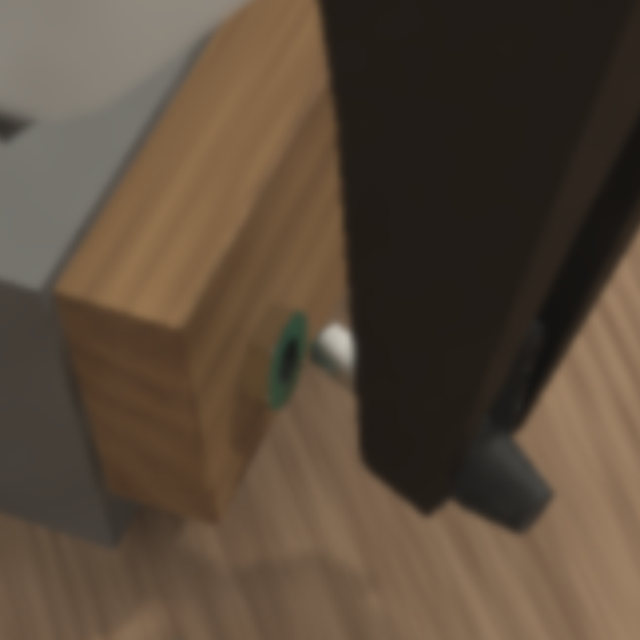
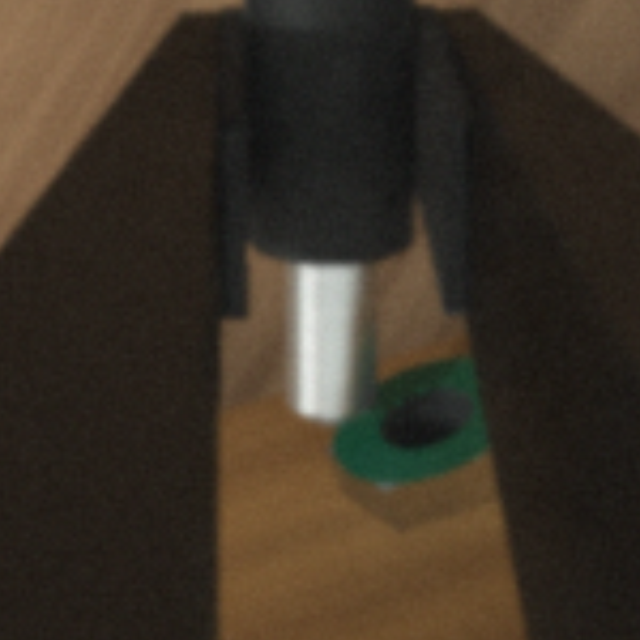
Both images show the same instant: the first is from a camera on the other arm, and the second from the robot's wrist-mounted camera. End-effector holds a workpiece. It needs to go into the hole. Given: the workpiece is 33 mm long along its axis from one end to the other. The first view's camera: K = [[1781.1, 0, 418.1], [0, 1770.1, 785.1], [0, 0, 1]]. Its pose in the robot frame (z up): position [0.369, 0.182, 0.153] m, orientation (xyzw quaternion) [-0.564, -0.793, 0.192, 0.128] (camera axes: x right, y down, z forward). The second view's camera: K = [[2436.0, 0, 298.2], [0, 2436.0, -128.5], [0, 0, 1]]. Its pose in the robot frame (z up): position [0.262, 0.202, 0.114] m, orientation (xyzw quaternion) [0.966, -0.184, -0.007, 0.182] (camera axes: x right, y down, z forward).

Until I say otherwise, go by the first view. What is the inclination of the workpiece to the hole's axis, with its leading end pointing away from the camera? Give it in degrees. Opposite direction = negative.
3.8
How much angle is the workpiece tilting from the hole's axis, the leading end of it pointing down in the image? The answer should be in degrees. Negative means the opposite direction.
-20.7
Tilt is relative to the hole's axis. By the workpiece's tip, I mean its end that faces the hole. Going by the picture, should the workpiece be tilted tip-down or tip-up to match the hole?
tip-down
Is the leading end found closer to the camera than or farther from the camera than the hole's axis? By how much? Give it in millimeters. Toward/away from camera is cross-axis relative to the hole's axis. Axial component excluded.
4.2 mm farther
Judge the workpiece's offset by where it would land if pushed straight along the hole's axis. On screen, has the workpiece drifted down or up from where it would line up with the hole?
Up
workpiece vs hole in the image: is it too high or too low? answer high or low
high
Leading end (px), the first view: (320, 339)
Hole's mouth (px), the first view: (288, 361)
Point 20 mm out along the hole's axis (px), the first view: (449, 410)
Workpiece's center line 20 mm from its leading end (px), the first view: (448, 443)
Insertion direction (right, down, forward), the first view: [-0.93, -0.32, 0.18]
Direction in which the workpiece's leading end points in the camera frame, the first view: [-0.75, -0.64, 0.15]
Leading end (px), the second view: (332, 411)
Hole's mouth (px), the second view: (426, 418)
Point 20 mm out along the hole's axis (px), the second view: (319, 137)
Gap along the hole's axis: 1.7 mm
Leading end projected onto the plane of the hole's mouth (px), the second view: (341, 433)
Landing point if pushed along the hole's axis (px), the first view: (306, 335)
